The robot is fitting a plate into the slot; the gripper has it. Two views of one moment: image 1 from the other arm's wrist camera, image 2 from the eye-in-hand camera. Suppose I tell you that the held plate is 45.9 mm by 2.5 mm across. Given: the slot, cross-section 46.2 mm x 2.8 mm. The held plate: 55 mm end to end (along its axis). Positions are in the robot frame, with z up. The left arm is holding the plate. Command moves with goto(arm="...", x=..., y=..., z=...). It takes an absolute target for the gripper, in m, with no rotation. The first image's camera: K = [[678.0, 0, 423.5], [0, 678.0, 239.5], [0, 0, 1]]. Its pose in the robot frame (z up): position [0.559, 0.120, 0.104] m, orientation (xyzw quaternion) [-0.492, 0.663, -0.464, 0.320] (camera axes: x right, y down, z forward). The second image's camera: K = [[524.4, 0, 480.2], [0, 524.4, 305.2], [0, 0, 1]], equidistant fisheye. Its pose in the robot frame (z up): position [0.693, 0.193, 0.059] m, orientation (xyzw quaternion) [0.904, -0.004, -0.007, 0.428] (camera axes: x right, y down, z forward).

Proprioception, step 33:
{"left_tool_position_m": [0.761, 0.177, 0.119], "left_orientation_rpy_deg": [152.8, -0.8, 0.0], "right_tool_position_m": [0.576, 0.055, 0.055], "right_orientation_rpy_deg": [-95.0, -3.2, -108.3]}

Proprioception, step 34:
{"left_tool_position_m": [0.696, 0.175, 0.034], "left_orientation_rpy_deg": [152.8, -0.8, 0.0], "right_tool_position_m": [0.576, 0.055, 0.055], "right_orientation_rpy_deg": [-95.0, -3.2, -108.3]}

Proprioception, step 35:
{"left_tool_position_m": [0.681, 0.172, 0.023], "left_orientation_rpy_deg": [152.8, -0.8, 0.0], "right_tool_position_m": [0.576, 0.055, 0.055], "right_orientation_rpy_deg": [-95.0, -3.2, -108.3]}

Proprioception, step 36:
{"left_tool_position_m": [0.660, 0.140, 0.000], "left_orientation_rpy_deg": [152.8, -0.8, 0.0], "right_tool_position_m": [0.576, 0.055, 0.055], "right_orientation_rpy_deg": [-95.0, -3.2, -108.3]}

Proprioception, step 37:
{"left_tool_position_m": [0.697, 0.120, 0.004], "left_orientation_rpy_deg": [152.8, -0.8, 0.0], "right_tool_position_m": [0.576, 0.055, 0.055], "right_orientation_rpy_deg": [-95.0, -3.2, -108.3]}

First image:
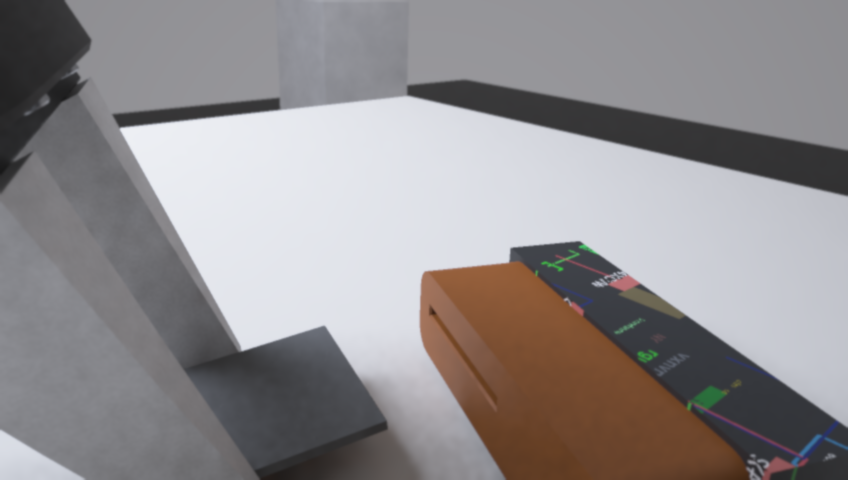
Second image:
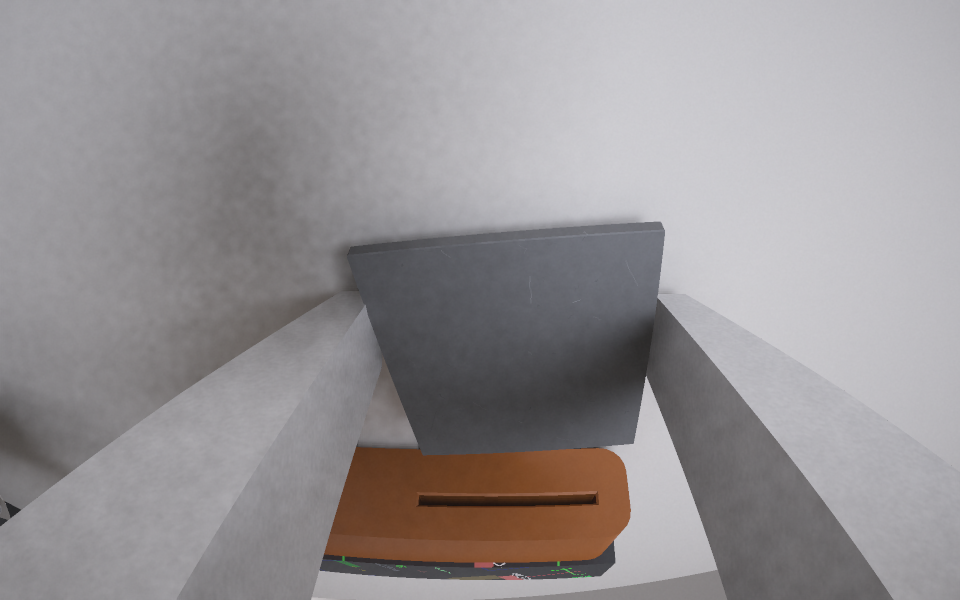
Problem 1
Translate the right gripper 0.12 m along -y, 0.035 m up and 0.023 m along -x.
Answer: goto(arm="right", x=0.553, y=-0.065, z=0.090)
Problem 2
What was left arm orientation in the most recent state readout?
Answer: [152.8, -0.8, 0.0]
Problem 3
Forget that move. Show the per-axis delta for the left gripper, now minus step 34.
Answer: [0.001, -0.055, -0.030]
